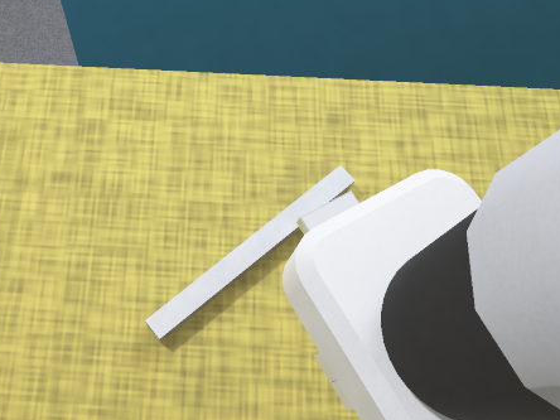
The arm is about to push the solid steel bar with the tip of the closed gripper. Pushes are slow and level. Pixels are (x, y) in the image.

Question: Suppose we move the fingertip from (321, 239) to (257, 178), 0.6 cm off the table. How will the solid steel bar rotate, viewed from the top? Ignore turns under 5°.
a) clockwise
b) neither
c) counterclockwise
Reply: c
